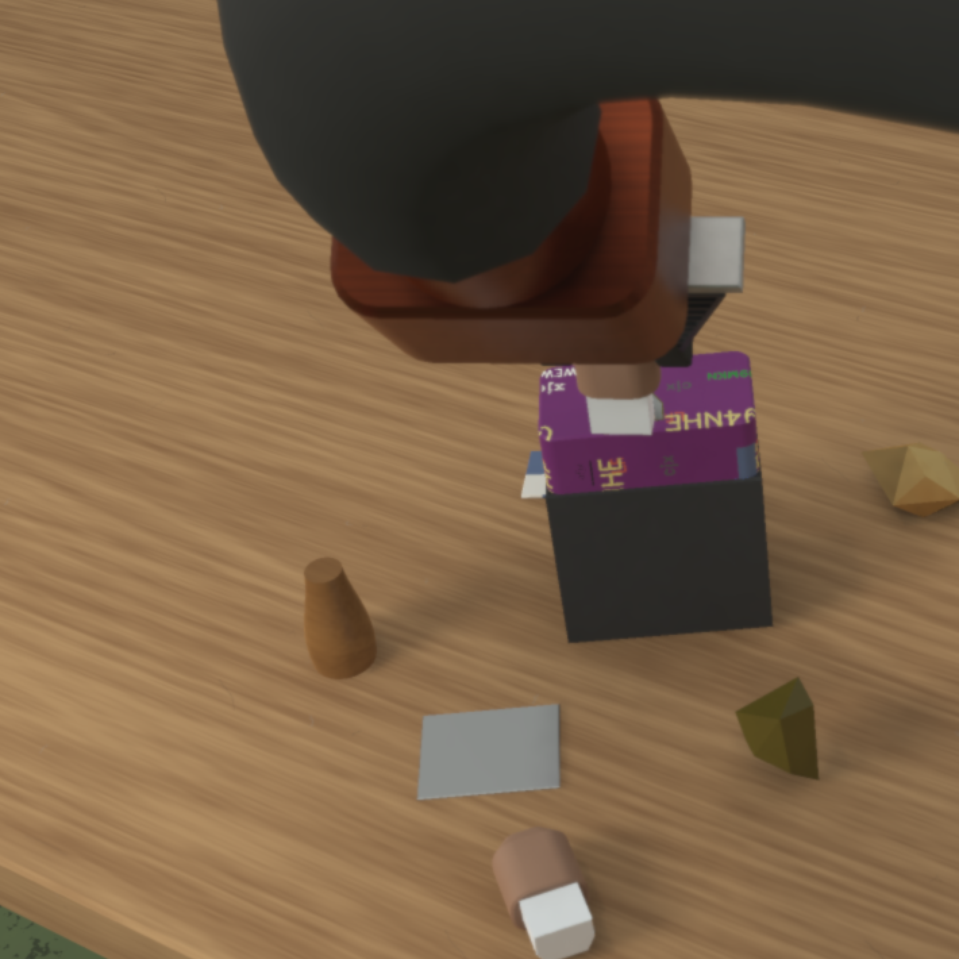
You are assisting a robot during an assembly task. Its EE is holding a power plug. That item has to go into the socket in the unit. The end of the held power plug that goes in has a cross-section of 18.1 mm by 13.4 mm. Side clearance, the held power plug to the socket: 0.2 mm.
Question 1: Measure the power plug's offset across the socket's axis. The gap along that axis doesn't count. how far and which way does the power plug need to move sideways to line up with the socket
3.1 mm right
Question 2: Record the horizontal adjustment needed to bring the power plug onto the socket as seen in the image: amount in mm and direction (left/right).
3.1 mm right
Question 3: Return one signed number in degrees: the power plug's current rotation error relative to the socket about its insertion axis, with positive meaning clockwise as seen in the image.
9
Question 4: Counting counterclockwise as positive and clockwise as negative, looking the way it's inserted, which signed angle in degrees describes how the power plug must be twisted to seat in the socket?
9°
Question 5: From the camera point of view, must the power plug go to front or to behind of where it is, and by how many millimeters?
To behind, 41.2 mm
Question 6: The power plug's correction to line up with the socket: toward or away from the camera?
Away
